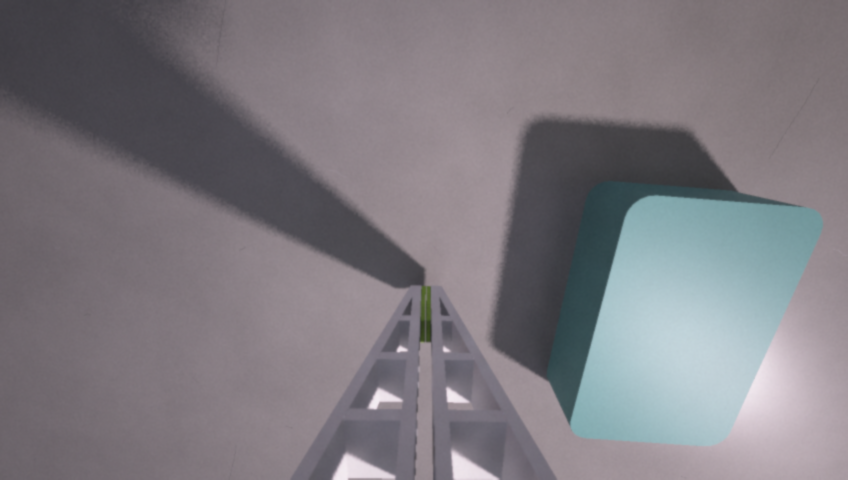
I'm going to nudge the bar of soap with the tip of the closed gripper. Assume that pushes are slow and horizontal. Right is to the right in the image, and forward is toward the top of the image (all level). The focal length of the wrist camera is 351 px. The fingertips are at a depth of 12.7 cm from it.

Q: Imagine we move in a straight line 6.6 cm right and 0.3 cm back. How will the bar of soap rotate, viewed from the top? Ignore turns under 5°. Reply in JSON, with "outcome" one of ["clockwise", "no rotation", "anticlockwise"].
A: {"outcome": "no rotation"}
